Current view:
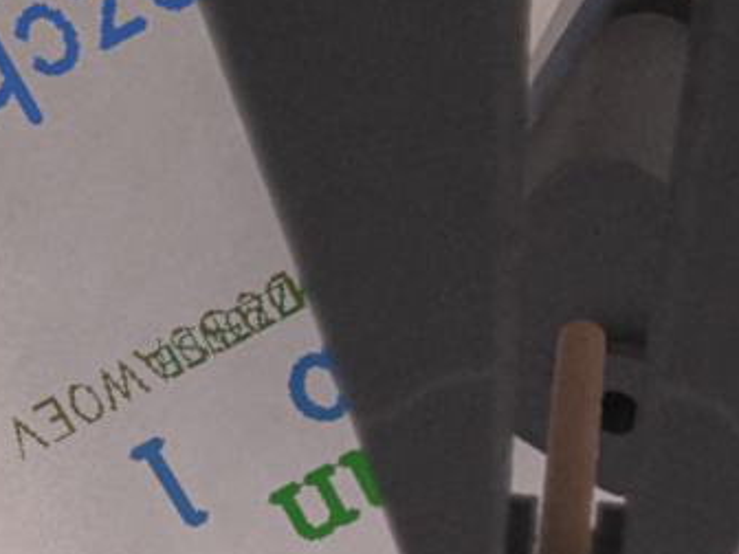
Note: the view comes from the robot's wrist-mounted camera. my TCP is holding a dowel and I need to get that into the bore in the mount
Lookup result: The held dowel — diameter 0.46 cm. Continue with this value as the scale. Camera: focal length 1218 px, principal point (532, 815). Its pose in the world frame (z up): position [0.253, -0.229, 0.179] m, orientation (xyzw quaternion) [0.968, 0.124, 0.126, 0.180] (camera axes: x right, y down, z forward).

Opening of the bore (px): (614, 412)
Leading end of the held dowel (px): (581, 340)
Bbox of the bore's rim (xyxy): [587, 390, 642, 434]
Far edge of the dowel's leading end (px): (577, 359)
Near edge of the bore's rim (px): (620, 391)
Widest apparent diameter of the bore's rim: 55 px
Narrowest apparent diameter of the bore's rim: 44 px
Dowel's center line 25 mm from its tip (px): (564, 530)
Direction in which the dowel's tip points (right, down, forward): [0.08, -0.86, 0.50]
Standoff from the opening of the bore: 12.0 mm
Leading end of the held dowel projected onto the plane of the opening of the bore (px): (603, 265)
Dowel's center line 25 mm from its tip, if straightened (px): (528, 523)
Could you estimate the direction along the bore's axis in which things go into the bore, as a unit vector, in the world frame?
[0.17, 0.66, -0.73]
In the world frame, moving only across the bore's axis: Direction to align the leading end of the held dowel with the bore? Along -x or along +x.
+x
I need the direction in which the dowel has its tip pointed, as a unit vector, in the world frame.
[0.05, 0.65, -0.76]
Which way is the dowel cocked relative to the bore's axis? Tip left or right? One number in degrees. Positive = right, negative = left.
-7
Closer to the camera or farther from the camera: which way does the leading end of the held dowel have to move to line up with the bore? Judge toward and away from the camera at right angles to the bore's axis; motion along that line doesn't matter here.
Farther
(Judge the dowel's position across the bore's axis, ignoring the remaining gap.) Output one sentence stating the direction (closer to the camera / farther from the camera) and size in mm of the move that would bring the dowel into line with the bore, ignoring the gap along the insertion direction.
Move it 18.2 mm farther from the camera.
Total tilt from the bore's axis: 7°
